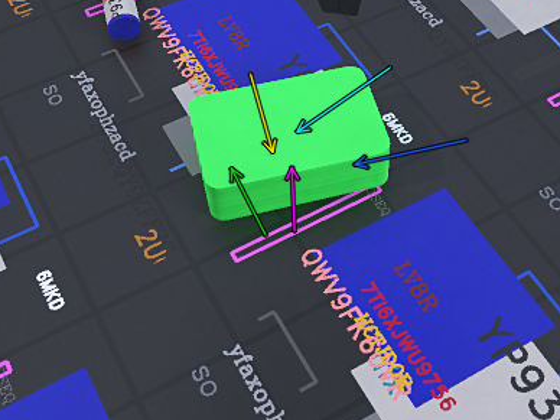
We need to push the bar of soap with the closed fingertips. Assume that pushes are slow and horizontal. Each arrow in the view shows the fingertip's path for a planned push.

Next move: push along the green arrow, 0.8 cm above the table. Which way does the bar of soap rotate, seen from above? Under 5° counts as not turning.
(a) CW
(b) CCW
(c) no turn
a
